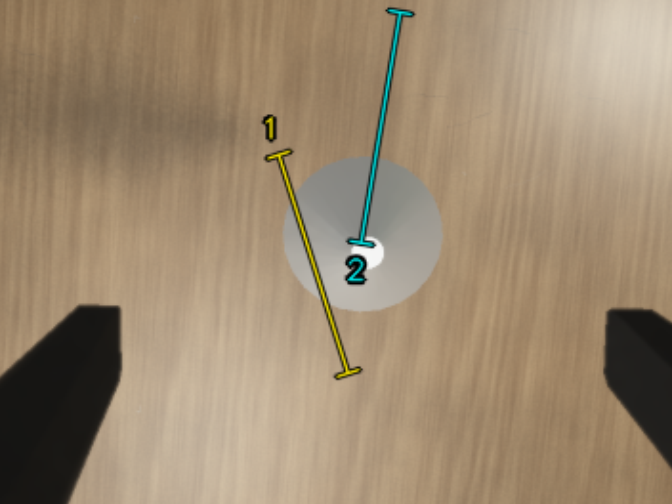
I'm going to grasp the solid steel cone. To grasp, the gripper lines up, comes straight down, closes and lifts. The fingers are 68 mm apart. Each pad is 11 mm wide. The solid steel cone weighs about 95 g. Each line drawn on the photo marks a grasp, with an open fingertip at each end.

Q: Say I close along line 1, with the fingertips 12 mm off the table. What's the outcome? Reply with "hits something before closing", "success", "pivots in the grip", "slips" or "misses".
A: misses
